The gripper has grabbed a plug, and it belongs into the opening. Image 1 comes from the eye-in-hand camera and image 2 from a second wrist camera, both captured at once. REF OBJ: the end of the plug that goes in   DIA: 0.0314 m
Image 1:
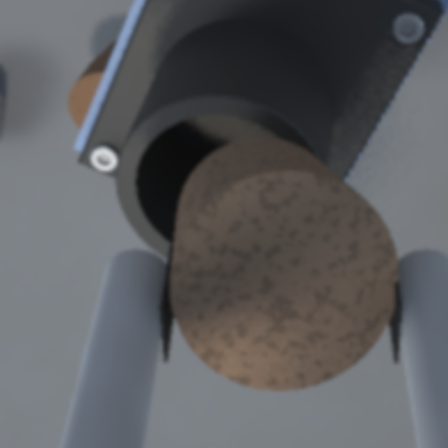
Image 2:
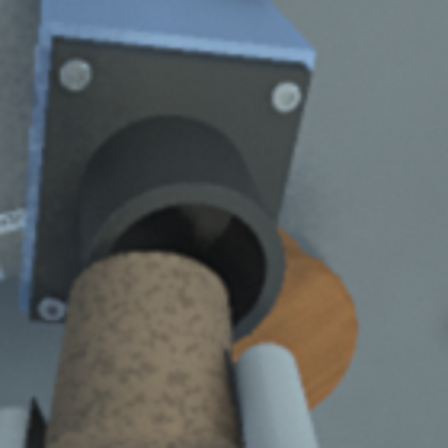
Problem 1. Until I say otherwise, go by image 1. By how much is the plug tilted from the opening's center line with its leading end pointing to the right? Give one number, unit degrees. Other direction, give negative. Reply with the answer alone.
-8

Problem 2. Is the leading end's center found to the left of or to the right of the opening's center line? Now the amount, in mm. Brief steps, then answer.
Leading end at (260, 217), opening at (220, 191)
Gap along the axis ≈ 6.6 mm
Pushed straight in, it lands at (263, 197)
Its miss has a component of 43.3 px to the right
Scale that way ≈ 5.41 px/mm
Offset = 43.3 / 5.41 = 8.0 mm
Final answer: right, 8.0 mm

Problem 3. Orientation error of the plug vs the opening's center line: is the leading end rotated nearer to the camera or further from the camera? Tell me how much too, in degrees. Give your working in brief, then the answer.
Leading end at (260, 217)
30 mm back along its center line: (282, 273)
If it were straight, that would be at (240, 328)
The difference has a component of 53.4 px nearer to the camera
At about 5.26 px/mm, that's 53.4 / 5.26 = 10.2 mm
Its back end leans asin(10.2 / 30) = 20° that way, so its leading end points further from the camera
Final answer: further, 20°

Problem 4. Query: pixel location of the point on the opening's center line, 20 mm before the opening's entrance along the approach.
(204, 255)

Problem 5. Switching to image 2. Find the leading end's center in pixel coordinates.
(148, 302)

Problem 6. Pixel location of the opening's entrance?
(185, 276)

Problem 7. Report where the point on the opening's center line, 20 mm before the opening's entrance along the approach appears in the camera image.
(200, 335)

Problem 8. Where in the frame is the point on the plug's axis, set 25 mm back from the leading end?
(145, 420)

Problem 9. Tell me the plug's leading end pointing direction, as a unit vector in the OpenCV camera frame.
[0.03, -0.76, 0.65]

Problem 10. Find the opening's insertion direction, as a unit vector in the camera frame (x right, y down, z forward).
[-0.08, -0.49, 0.87]

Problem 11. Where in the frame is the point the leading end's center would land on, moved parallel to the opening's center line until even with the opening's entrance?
(145, 284)

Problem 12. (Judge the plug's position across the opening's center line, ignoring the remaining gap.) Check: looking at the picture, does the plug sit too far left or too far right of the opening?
Too far left

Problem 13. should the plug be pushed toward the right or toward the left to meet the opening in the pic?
toward the right
